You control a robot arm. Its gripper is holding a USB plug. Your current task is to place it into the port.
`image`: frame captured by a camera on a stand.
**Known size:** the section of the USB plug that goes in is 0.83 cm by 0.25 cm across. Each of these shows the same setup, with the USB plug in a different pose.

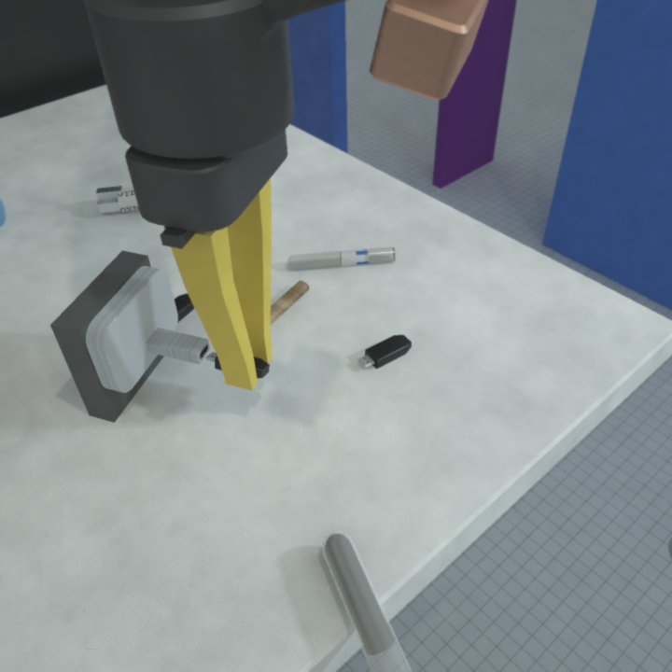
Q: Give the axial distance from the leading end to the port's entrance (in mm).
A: 3.1 mm

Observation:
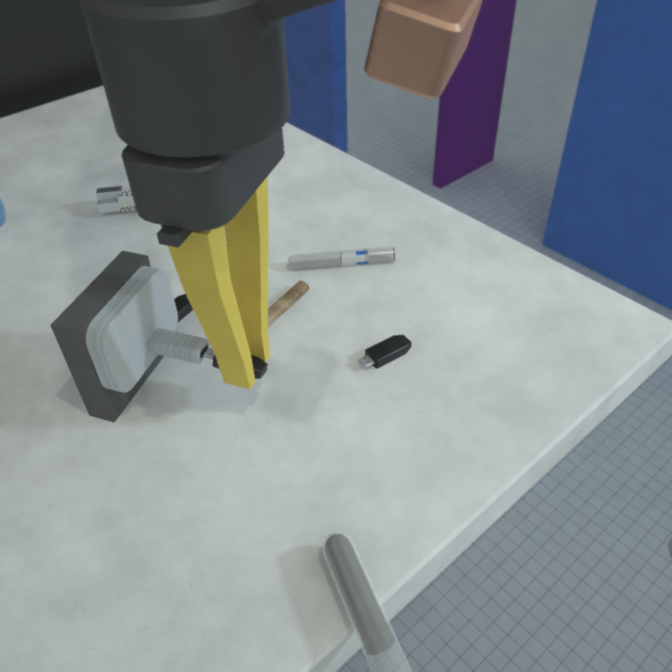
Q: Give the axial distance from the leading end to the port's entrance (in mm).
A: 1.9 mm

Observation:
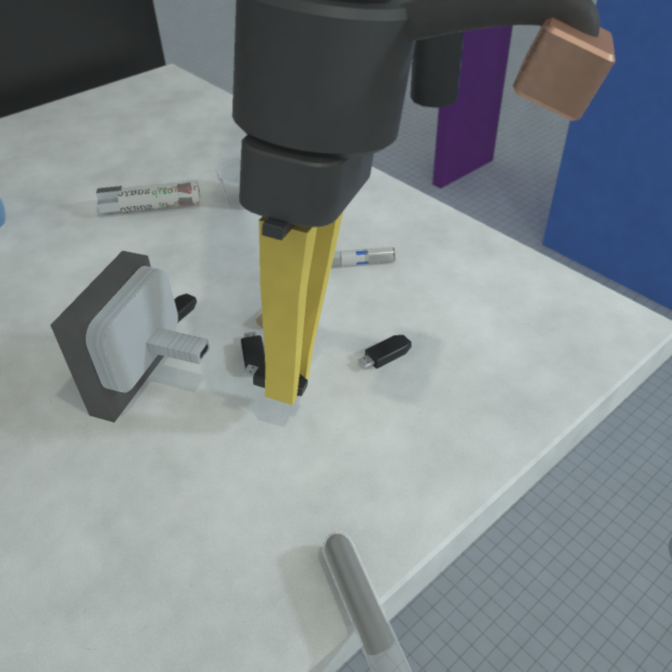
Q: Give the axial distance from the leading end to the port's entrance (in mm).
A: 25.8 mm

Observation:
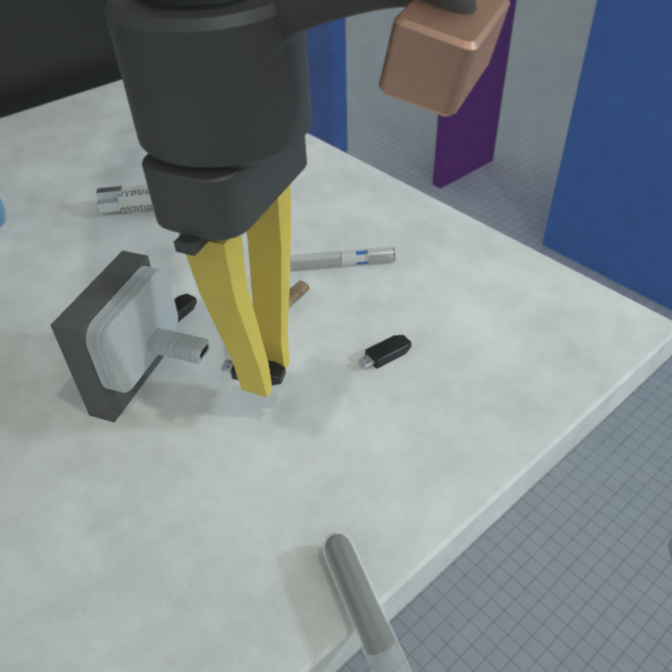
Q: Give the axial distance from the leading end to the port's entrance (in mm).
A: 12.2 mm
